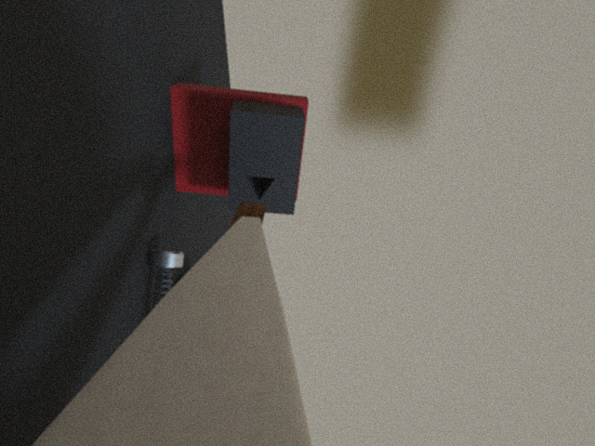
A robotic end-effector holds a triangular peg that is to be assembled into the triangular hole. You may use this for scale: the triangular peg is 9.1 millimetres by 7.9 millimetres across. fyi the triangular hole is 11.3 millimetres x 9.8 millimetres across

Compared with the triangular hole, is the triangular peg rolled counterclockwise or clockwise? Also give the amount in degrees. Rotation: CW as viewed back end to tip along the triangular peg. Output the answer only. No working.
counterclockwise, 1°
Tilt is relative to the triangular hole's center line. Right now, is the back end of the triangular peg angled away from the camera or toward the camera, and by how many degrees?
Toward the camera, 8 degrees
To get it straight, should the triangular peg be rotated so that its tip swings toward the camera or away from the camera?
Toward the camera
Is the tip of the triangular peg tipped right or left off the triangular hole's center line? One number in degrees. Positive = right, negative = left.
4
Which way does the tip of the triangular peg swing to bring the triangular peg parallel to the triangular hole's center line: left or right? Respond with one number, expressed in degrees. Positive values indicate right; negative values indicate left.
-4
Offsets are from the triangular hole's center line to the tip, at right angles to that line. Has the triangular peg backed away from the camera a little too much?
Yes
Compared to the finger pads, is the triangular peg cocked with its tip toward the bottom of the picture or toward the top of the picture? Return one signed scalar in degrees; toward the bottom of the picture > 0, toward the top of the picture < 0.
7
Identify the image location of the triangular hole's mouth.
(260, 185)
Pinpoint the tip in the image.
(253, 209)
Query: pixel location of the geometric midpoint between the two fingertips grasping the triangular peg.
(250, 239)
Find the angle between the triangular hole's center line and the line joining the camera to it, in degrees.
24°
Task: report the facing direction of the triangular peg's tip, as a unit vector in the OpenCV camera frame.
[0.00, -0.37, 0.93]
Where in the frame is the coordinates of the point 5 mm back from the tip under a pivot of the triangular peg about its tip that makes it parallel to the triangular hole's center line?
(253, 216)
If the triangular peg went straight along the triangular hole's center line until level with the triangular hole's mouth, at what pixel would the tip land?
(255, 193)
